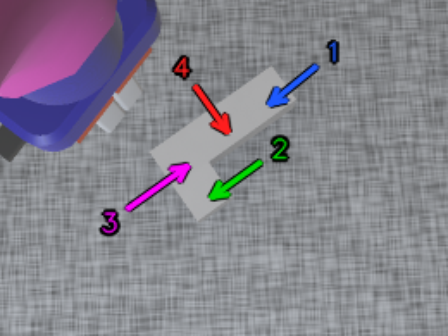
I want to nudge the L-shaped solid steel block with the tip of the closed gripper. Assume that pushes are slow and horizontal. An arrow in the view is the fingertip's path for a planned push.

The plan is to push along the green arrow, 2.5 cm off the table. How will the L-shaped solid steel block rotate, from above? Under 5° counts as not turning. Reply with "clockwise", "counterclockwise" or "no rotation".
clockwise
